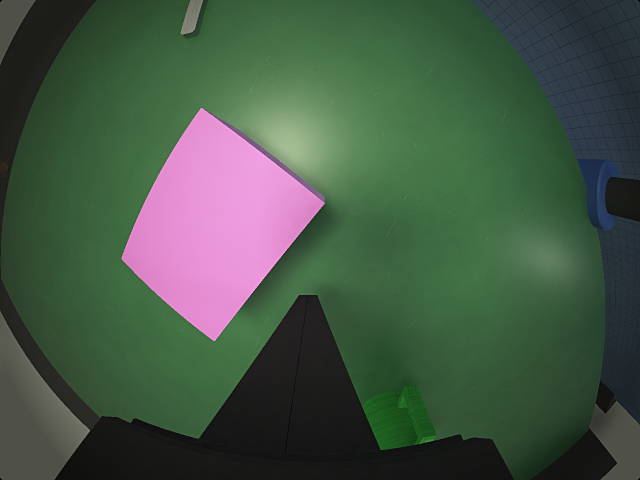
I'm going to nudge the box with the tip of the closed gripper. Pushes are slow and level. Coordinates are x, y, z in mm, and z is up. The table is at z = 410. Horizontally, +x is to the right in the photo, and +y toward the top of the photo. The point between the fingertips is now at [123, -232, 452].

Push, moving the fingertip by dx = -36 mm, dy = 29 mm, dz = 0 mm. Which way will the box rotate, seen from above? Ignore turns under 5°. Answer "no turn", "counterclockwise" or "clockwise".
no turn
